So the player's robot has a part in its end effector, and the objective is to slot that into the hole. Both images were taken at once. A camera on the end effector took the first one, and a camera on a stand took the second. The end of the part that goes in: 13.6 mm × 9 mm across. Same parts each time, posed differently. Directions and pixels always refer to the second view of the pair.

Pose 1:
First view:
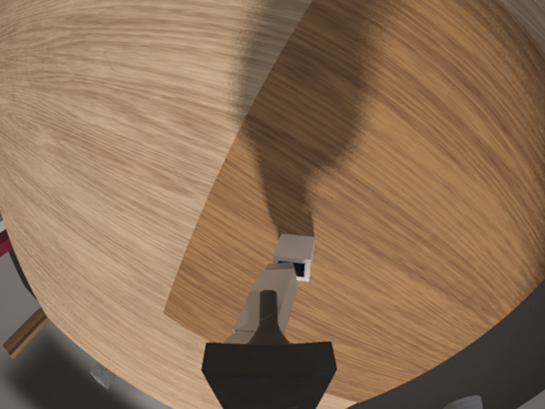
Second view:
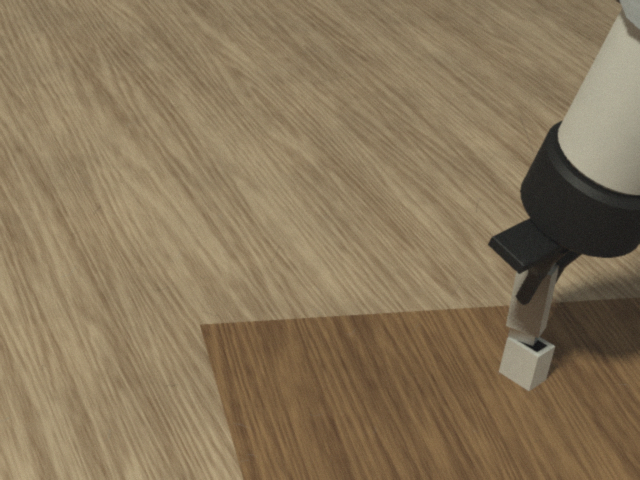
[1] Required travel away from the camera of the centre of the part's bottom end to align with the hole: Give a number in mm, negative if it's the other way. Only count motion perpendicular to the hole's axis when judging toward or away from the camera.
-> -1.8
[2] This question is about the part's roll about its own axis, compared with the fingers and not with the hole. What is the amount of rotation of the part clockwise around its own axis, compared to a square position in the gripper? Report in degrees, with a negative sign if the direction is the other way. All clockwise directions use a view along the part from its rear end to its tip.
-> -17
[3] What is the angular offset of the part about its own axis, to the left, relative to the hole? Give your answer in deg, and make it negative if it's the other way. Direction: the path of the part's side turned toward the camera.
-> -15
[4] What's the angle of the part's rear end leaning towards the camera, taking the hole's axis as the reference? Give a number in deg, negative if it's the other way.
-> 1
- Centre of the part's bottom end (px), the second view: (523, 337)

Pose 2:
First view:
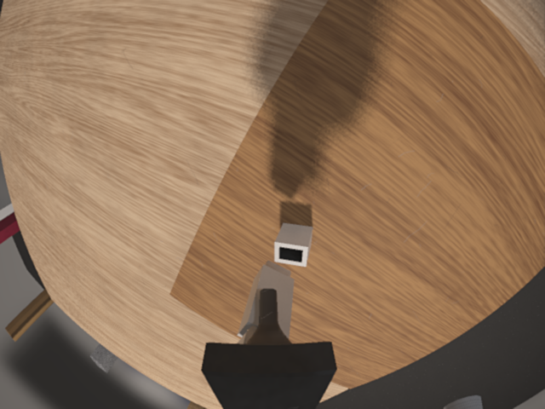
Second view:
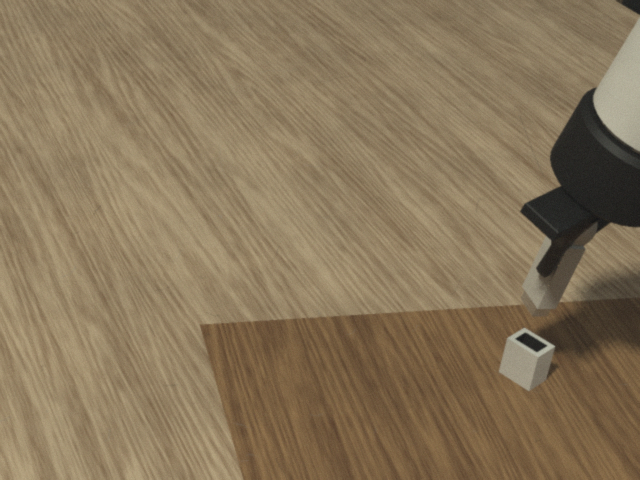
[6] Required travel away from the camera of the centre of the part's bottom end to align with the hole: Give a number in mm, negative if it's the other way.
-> -3.7
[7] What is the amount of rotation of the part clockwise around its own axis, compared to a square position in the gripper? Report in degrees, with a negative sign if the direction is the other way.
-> 26
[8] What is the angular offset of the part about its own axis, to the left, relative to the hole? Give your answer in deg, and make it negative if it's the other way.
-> 26
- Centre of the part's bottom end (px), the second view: (533, 308)

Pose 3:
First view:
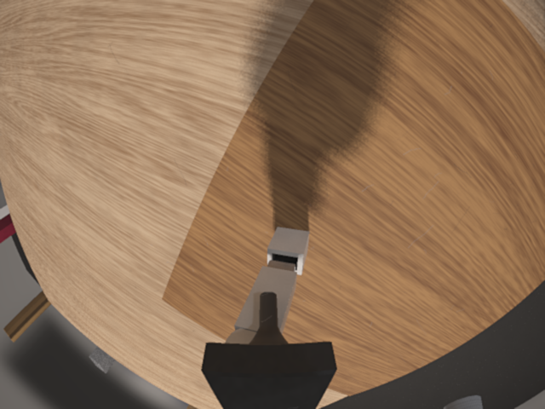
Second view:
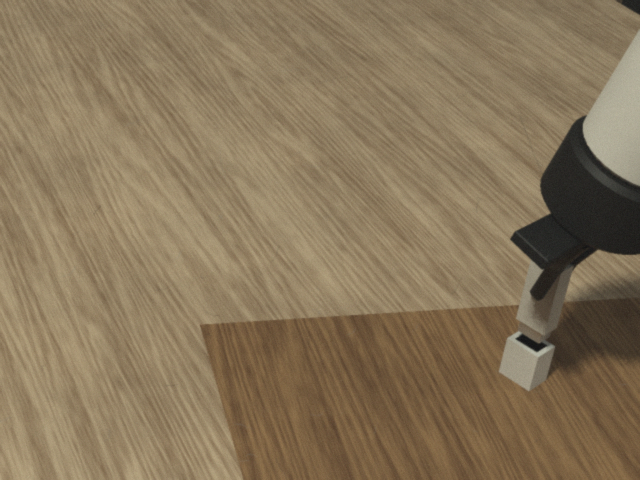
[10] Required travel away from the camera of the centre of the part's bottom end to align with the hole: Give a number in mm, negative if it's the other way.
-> 0.0
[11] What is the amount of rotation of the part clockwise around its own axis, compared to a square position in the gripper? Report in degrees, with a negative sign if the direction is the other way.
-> 0
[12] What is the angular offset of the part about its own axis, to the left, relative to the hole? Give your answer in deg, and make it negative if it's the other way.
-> 0
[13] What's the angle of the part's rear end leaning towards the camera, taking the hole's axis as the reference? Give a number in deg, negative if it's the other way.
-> 0
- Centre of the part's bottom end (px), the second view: (533, 333)

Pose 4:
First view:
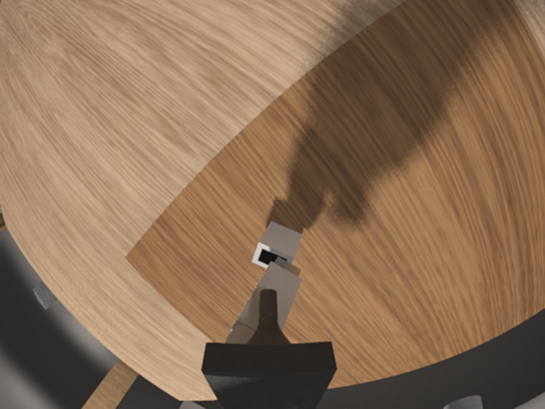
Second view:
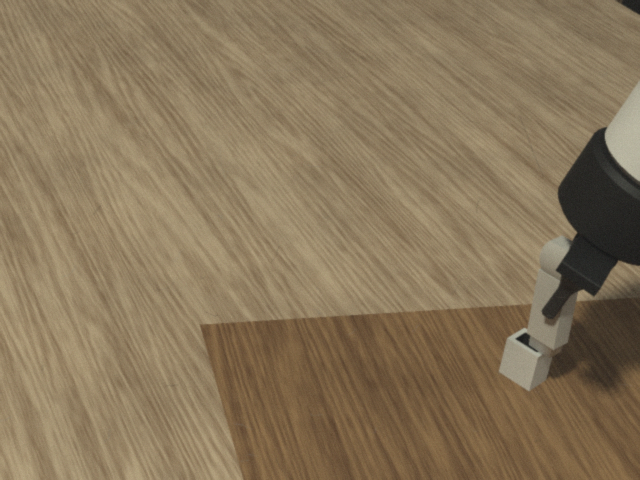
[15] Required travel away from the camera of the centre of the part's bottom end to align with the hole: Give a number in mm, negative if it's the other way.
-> 4.0
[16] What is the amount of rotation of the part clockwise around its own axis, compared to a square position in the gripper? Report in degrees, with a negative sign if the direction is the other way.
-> 23
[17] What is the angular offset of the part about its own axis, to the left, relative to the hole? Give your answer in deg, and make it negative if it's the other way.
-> 6
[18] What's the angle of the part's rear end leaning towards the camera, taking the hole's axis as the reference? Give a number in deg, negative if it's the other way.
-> -1
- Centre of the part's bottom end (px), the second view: (544, 348)
